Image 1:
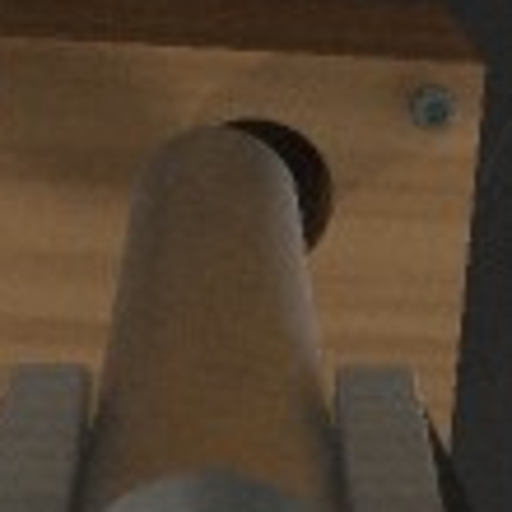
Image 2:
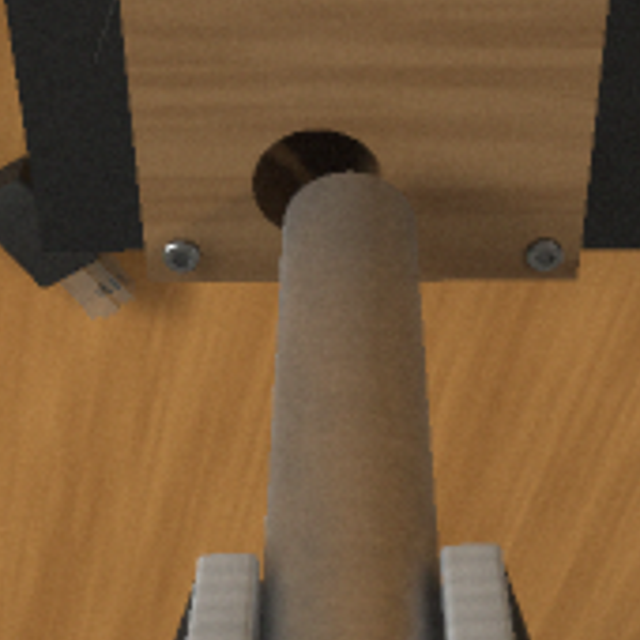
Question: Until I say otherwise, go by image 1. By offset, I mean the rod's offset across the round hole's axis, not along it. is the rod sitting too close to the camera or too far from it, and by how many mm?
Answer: too close to the camera, 1.5 mm
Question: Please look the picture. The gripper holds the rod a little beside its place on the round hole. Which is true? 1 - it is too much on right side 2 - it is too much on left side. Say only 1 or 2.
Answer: 2
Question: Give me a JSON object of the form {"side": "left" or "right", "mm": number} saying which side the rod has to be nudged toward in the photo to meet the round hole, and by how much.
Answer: {"side": "right", "mm": 4.3}
